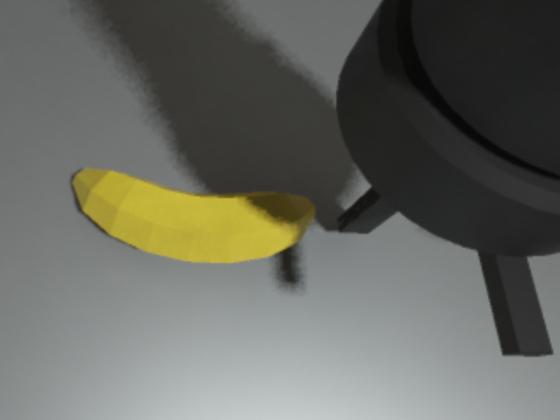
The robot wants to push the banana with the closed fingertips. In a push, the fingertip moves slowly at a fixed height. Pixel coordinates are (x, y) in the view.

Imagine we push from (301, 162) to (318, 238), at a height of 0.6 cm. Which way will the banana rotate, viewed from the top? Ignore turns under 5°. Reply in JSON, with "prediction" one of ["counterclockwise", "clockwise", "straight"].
{"prediction": "clockwise"}
